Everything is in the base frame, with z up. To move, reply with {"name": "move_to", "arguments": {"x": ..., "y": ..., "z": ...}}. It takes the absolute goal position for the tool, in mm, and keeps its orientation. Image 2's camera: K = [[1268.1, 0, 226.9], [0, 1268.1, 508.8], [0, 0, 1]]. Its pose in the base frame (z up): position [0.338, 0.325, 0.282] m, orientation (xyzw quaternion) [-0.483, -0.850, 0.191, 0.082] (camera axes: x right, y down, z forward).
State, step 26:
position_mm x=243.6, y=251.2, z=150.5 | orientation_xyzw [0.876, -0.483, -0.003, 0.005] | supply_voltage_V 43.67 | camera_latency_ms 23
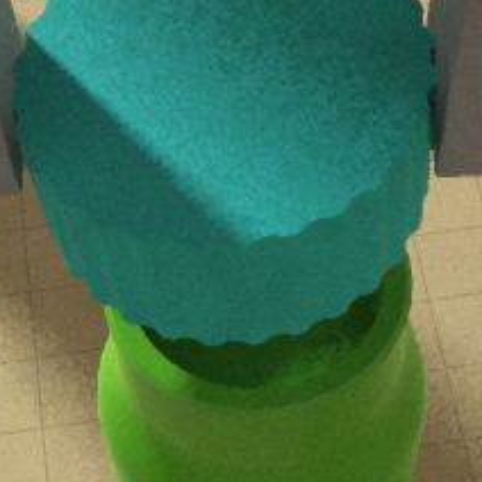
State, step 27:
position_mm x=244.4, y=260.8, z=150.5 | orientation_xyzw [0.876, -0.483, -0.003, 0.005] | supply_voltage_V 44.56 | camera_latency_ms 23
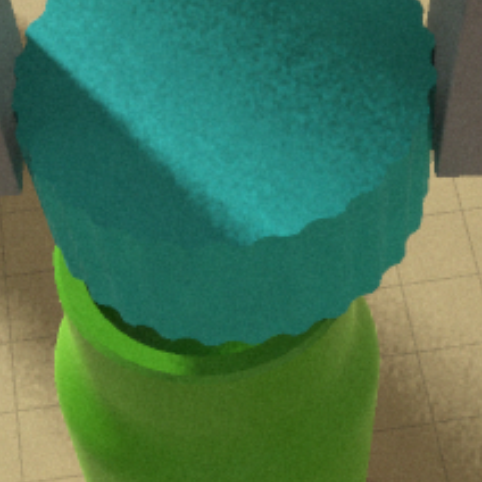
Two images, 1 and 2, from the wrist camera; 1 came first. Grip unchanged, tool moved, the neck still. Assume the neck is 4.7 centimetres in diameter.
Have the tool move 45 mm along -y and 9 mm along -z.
{"name": "move_to", "arguments": {"x": 244.4, "y": 215.8, "z": 141.5}}

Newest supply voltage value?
44.56 V

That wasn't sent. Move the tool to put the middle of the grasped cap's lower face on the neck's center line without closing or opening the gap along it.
{"name": "move_to", "arguments": {"x": 246.0, "y": 255.5, "z": 150.5}}
